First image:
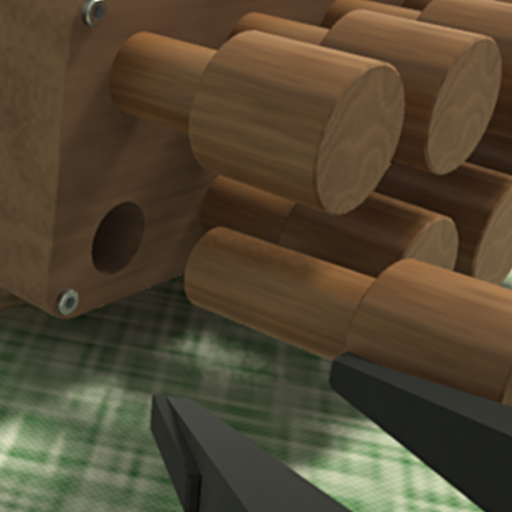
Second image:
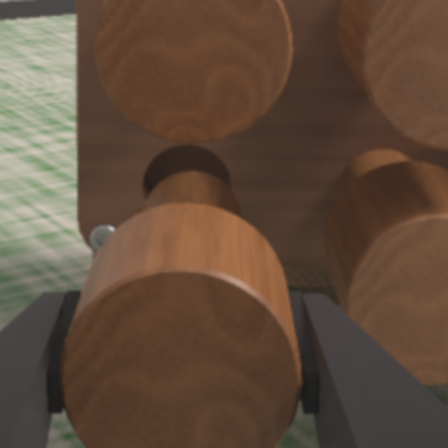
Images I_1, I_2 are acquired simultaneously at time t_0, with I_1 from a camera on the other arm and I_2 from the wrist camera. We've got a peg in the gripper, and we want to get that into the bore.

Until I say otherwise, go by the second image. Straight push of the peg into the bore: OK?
Not yet. Tilt the peg's back end 4 degrees farther from the camera, pivoting on its tip. Move the peg 0.9 mm left and 2.3 mm farther from the camera. Then slide it straight in.
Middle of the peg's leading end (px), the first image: [211, 266]
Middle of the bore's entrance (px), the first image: [118, 238]
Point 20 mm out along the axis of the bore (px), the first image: [190, 271]
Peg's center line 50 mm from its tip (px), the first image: [445, 354]
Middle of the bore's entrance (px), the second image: [186, 187]
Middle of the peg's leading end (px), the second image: [192, 219]
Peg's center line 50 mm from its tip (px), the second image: [184, 330]
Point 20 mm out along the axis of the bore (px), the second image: [186, 223]
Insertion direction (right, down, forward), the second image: [-0.01, -0.28, 0.96]
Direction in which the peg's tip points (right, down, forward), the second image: [0.02, -0.21, 0.98]
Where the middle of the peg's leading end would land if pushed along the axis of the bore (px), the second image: [191, 175]
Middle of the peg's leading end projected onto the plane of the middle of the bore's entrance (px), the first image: [122, 227]
